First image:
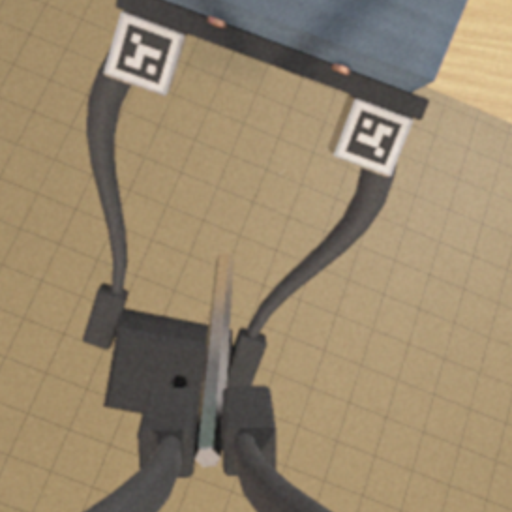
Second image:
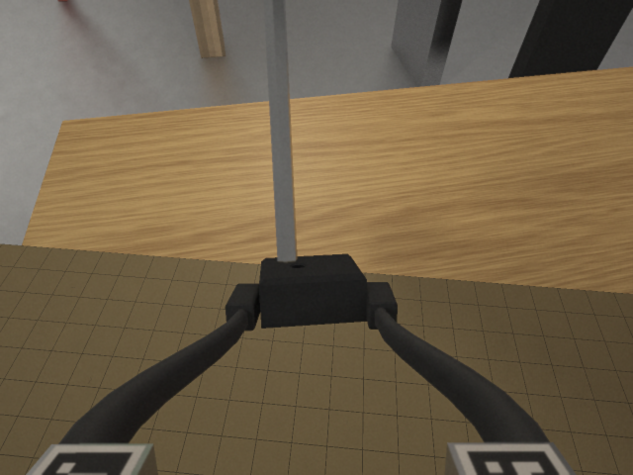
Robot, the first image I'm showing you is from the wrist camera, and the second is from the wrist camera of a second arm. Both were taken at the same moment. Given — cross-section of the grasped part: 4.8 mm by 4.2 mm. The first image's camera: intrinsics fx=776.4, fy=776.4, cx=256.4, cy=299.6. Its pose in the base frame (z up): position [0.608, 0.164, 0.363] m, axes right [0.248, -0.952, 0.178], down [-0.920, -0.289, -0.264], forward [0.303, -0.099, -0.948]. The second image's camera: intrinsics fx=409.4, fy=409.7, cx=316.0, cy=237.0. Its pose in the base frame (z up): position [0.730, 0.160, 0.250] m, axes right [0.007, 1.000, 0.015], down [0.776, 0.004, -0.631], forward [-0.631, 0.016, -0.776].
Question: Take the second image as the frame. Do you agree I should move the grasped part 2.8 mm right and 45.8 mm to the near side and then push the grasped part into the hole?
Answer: No. That move goes the wrong way. Tilt the grasped part's rear end 7° to the near side, pivoting on its leading end. Turn it 19° clockwise, as seen from its rear end. Shift the grasped part 2.8 mm right and 45.8 mm to the far side. Then guide it straight in.
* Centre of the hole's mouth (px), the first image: [179, 383]
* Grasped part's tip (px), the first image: [225, 259]
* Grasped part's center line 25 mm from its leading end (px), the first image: [221, 306]
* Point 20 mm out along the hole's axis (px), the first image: [173, 417]
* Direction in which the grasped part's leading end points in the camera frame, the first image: [0.00, -0.47, 0.88]
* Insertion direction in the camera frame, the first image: [-0.02, -0.37, 0.93]
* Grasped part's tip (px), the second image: [287, 261]
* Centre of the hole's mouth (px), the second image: [298, 265]
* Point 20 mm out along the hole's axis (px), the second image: [296, 207]
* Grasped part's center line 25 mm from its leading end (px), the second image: [281, 148]
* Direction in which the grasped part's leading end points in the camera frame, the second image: [0.04, 0.99, 0.11]
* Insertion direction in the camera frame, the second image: [0.02, 0.97, 0.22]
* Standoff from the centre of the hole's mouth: 15.0 mm
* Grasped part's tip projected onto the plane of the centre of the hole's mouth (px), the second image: [290, 322]
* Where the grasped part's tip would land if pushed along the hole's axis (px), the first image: [226, 242]
